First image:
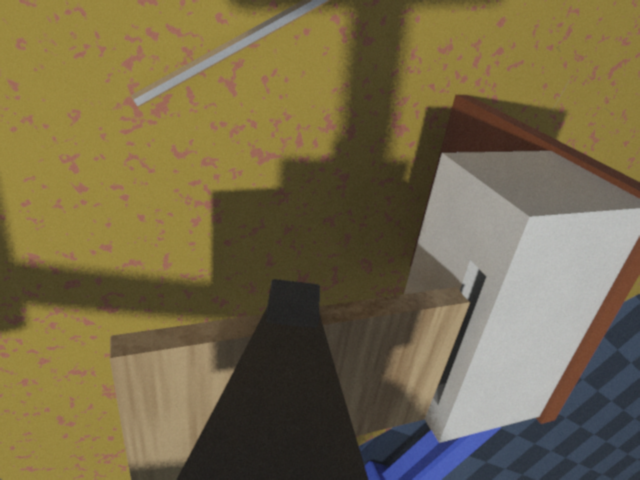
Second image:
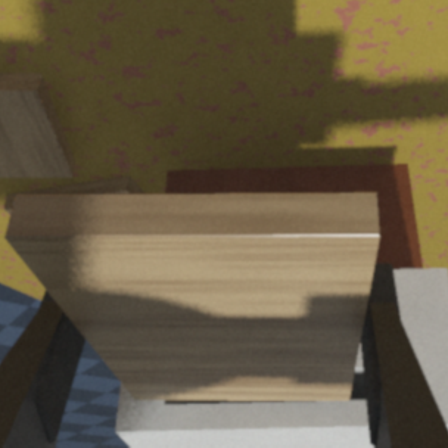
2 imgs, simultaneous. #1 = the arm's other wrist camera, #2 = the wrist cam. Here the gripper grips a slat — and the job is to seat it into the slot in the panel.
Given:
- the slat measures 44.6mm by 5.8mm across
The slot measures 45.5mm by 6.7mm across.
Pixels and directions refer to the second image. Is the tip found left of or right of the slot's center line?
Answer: left
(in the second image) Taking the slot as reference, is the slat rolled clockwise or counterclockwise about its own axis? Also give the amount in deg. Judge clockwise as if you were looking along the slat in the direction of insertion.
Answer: clockwise, 2°
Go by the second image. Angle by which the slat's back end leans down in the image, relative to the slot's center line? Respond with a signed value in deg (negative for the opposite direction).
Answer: 0
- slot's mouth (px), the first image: (453, 338)
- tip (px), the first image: (439, 358)
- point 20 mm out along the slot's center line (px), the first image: (385, 350)
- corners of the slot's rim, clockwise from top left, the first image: (470, 260), (486, 276), (438, 405), (426, 387)
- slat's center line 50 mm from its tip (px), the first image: (256, 394)
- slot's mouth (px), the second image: (271, 385)
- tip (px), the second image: (242, 386)
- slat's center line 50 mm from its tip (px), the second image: (217, 300)
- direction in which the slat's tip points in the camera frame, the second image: [0.04, 0.60, 0.80]
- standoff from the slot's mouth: 2.7 mm
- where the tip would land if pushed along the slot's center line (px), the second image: (243, 389)
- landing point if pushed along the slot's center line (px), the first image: (448, 356)
